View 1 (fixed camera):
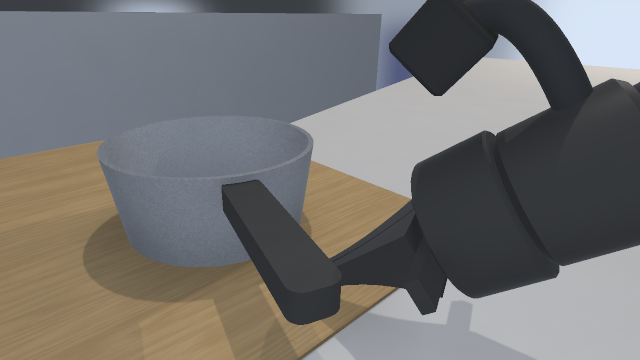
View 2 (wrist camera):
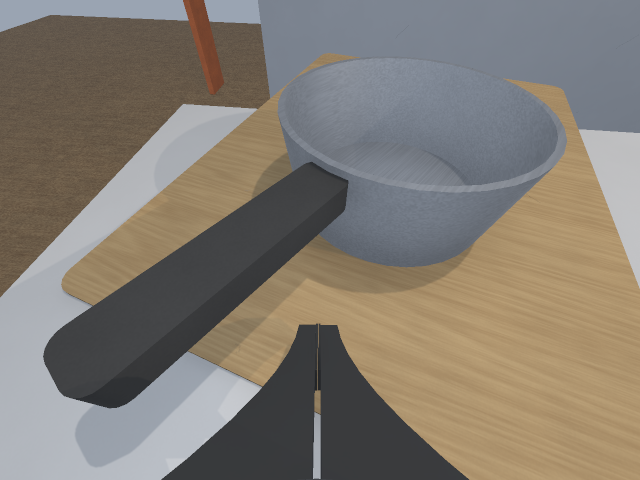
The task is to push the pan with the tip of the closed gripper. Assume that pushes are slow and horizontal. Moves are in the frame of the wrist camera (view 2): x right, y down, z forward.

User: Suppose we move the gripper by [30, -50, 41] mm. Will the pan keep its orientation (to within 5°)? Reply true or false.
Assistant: true

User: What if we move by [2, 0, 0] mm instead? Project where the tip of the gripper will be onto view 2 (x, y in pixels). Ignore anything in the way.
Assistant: [323, 332]
